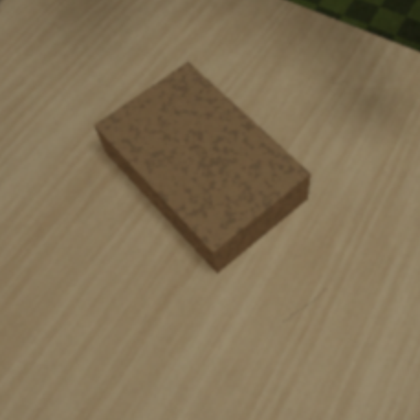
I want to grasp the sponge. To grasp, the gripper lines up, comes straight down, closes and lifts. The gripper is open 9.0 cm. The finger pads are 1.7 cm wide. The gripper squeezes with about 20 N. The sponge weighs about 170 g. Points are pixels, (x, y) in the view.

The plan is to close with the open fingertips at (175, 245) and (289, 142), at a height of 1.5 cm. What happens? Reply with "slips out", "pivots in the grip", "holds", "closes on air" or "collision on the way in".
holds
